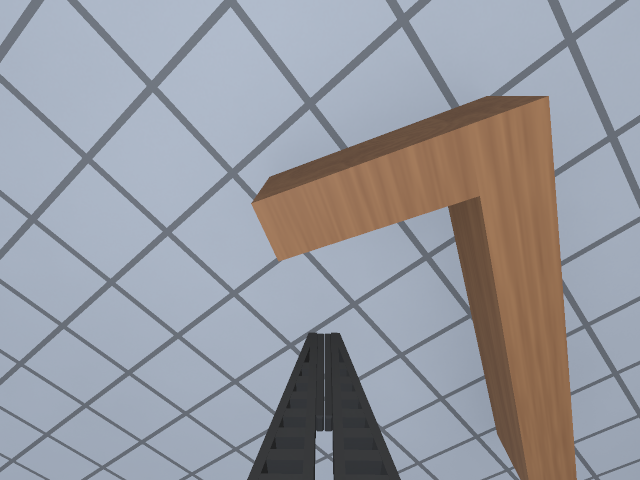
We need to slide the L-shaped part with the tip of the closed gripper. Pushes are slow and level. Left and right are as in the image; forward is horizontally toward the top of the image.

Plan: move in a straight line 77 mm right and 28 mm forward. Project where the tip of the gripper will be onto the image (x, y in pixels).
(558, 273)

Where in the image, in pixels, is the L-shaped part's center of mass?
(478, 298)

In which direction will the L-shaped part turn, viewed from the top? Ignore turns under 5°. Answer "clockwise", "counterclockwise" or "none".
none

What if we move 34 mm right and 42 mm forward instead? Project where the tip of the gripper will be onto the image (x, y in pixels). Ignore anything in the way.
(434, 235)

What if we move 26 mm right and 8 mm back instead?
(393, 357)

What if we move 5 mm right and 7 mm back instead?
(337, 353)
